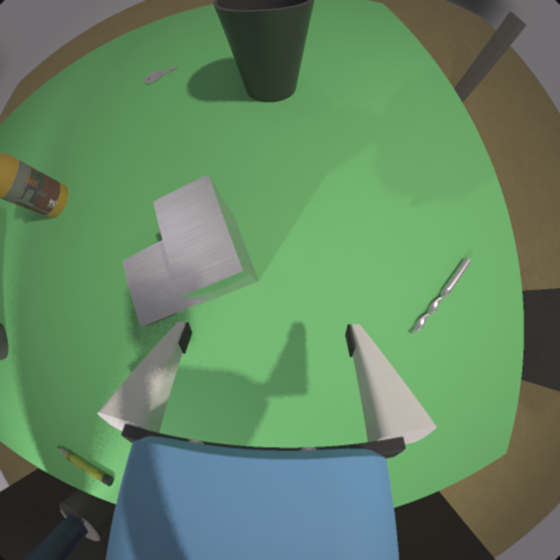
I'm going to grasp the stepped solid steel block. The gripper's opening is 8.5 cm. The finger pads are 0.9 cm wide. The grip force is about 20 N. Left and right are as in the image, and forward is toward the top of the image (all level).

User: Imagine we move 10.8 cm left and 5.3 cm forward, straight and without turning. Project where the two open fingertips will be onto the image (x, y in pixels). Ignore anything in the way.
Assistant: (70, 244) and (159, 236)

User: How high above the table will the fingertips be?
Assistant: 6.2 cm

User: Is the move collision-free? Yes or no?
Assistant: No

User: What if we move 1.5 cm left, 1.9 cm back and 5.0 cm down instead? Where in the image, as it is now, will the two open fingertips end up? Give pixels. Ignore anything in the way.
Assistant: (197, 344) and (308, 347)
